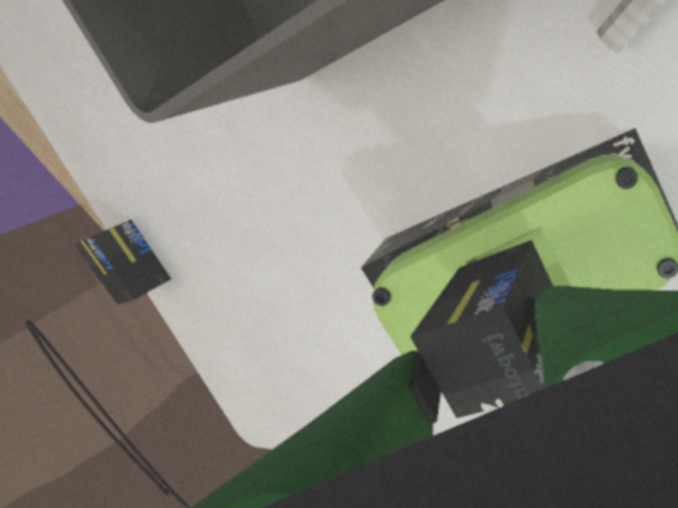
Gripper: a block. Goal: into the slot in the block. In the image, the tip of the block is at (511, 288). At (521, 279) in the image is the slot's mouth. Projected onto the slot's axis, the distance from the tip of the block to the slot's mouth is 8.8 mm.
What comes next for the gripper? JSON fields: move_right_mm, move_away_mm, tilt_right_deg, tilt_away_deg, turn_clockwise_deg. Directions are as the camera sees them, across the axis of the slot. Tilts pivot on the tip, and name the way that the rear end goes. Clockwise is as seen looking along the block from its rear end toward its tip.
{"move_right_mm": 1.9, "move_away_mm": 0.9, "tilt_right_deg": 7, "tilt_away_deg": -4, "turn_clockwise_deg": -3}

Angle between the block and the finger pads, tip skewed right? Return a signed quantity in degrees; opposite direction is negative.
15
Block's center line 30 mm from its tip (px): (481, 357)
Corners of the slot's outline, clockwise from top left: (465, 261), (540, 225), (577, 297), (503, 329)
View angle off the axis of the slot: 22 degrees
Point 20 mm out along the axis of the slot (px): (516, 313)
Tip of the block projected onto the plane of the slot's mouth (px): (514, 275)
